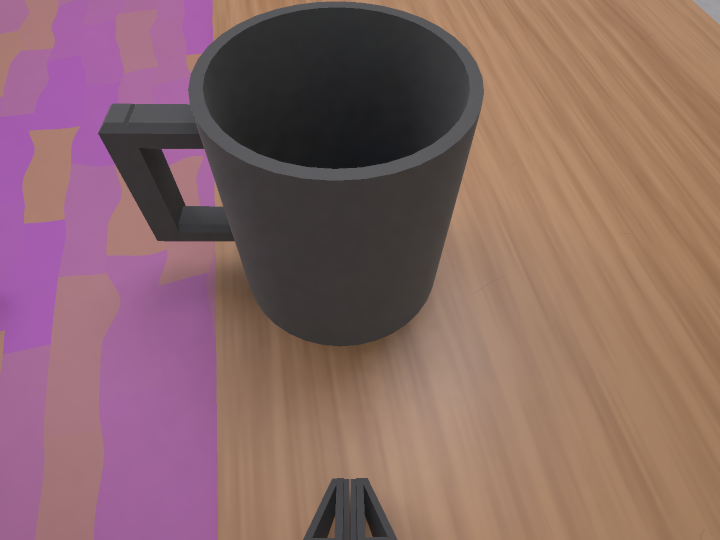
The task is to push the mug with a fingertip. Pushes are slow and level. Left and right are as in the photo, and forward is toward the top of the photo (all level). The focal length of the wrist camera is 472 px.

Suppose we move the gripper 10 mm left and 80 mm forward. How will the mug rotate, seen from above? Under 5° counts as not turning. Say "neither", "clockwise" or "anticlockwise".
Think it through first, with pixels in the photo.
The push goes from (349, 491) to (326, 263).
In the photo, it goes mostly up.
The center of mass is at (322, 200). Projected to the push's height, it's at (325, 252).
The push's line passes through the center of mass.
Pushing up, through the center of mass, slides it with almost no turn.
Answer: neither

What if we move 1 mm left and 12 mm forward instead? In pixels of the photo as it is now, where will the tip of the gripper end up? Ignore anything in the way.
(346, 446)

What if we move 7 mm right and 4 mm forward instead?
(373, 477)
